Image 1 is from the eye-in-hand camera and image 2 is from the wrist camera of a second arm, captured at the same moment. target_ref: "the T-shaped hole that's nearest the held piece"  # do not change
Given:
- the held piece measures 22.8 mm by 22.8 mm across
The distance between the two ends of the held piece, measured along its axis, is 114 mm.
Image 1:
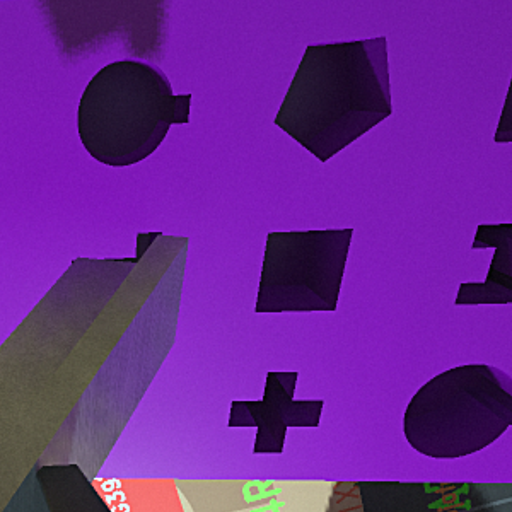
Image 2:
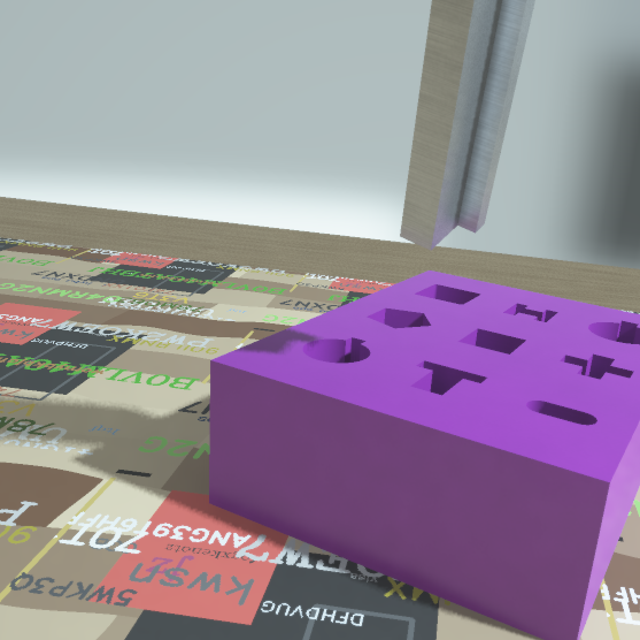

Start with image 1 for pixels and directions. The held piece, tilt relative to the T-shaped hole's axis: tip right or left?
Right
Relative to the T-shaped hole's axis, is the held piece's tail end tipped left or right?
Left
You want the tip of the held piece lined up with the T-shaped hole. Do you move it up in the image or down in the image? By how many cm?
Down, 0.83 cm
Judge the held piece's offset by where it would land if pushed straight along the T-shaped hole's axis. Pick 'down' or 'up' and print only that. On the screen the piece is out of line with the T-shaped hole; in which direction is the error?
up
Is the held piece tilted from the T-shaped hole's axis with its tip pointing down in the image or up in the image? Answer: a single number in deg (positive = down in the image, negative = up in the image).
-13
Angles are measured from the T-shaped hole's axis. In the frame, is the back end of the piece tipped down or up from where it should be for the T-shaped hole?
down
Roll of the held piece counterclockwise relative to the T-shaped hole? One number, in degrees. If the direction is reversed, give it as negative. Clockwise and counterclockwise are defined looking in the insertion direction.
-2
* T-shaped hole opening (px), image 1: (114, 279)
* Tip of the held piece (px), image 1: (127, 286)
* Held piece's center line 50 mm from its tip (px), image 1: (37, 409)
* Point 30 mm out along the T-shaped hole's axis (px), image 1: (119, 306)
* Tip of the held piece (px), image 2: (434, 226)
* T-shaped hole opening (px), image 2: (441, 379)
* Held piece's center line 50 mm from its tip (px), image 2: (462, 62)
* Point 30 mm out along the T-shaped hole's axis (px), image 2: (452, 288)
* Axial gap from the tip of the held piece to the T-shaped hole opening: 4.75 cm
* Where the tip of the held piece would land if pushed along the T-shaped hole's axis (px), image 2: (418, 372)
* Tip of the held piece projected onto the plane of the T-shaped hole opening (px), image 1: (117, 247)
